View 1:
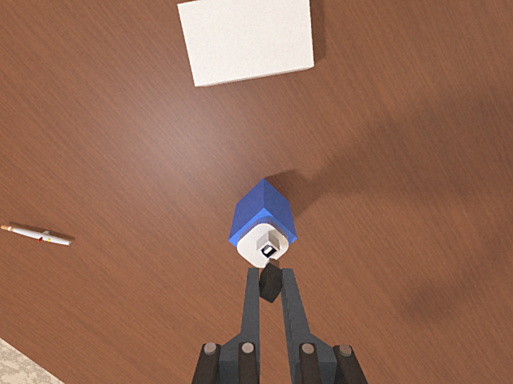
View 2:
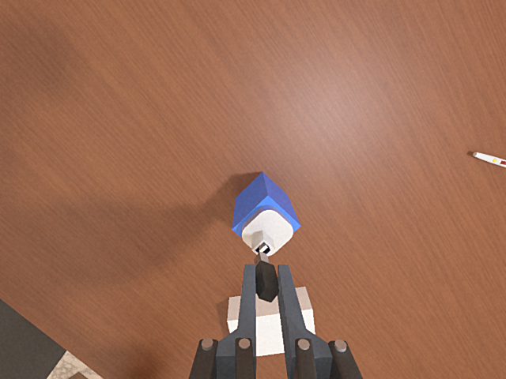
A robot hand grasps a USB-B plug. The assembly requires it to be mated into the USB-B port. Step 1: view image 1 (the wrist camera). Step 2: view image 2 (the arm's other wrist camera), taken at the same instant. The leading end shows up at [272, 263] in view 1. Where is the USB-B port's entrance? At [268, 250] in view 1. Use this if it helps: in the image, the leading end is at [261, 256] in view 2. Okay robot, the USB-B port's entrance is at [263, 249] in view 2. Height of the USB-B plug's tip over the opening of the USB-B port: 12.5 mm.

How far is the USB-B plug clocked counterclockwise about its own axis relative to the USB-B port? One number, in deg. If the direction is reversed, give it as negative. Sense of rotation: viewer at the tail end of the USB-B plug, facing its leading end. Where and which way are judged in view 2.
15
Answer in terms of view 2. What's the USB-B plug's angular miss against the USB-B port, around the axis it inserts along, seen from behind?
15 degrees counterclockwise
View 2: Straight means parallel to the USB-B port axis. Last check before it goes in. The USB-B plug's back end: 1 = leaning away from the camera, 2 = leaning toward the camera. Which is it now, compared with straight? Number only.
1
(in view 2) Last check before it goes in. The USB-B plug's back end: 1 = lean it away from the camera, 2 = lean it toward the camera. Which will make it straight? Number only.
2
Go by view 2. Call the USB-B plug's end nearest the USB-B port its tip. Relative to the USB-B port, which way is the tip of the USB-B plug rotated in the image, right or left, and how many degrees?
Left, 4 degrees
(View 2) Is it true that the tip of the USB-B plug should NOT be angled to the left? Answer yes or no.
yes
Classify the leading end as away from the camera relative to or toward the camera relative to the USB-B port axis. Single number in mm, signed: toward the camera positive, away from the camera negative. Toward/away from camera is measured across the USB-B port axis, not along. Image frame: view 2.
1.9
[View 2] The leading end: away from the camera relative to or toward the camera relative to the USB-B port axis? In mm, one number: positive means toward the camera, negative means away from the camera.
1.9
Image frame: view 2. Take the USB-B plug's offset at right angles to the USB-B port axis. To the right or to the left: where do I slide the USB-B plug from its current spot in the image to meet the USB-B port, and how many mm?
To the right, 2.3 mm
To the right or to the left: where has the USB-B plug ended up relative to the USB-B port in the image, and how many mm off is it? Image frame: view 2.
To the left, 2.3 mm
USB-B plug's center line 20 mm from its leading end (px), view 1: [270, 279]
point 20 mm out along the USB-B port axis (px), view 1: [268, 267]
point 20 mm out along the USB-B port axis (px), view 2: [265, 265]
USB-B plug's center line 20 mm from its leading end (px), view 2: [265, 276]
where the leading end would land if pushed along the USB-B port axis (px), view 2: [260, 247]
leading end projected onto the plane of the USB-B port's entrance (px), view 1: [271, 252]
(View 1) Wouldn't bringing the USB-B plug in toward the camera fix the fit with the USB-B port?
Yes
